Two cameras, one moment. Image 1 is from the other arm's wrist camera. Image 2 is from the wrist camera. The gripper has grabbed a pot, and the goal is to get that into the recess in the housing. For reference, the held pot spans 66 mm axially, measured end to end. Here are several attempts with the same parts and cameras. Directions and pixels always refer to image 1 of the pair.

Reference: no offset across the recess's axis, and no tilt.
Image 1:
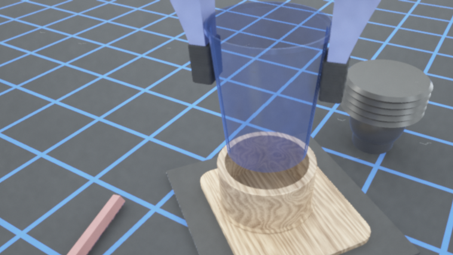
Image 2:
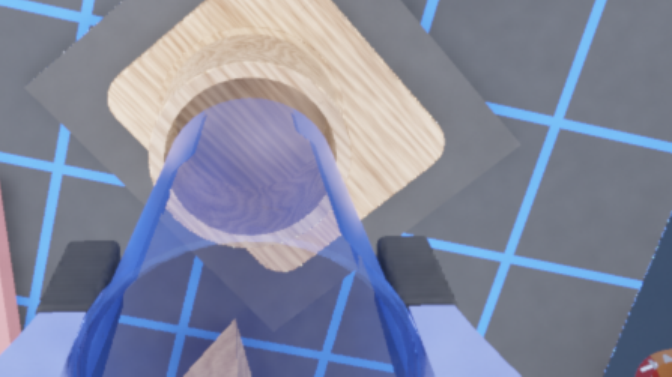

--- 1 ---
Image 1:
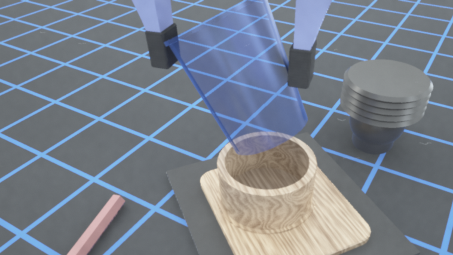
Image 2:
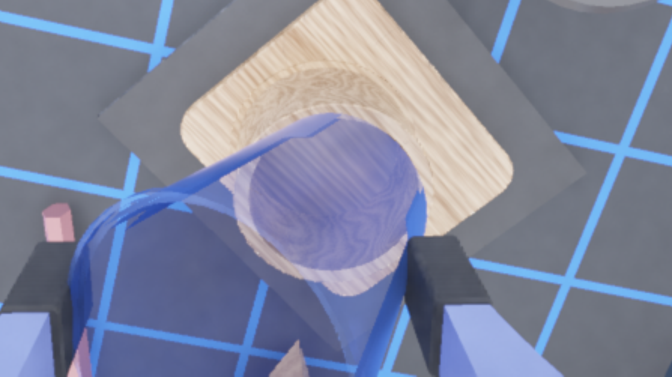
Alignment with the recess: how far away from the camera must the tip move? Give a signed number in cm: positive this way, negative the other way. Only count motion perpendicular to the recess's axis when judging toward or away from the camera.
-0.79
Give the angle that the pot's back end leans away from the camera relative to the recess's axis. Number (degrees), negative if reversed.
15
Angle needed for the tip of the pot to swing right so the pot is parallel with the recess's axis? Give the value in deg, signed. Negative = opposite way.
-25
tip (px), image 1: (270, 133)

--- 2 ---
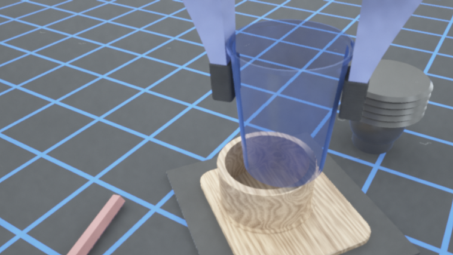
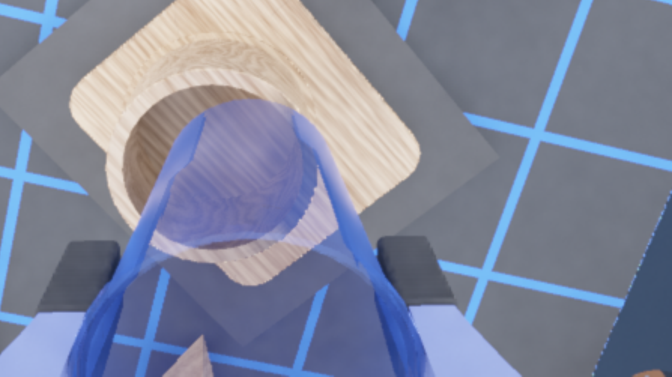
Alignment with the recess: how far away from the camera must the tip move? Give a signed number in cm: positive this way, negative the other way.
0.31
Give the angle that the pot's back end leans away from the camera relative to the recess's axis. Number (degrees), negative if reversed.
0
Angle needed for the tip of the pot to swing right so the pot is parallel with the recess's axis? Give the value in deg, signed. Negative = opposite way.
0
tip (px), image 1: (283, 160)

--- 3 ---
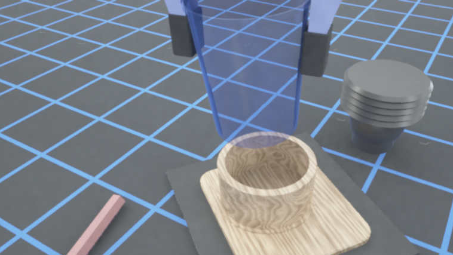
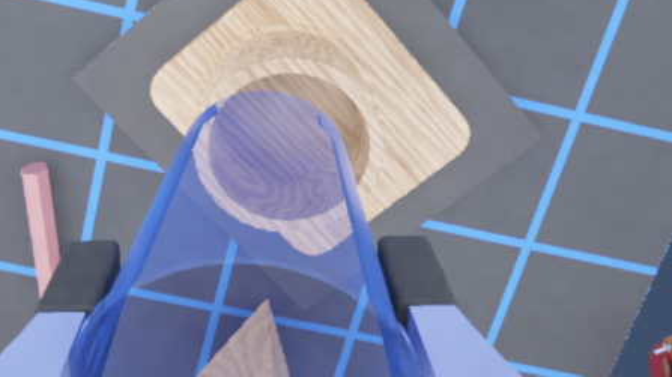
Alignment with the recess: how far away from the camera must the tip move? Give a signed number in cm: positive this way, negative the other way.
-0.74
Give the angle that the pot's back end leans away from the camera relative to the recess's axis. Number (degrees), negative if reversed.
-2
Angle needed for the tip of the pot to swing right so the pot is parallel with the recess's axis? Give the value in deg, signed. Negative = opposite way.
-3
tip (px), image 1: (256, 122)

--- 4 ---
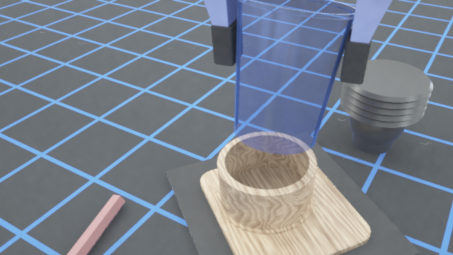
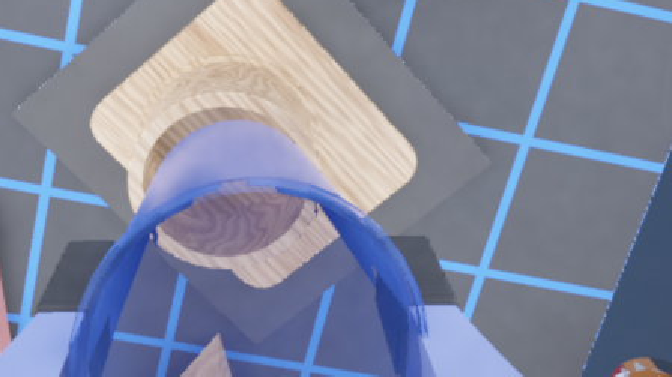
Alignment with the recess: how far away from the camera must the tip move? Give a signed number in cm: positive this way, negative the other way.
-0.26
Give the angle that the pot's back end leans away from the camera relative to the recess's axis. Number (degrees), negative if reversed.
10
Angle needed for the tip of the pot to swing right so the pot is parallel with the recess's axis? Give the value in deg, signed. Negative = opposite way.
7
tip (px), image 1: (275, 134)
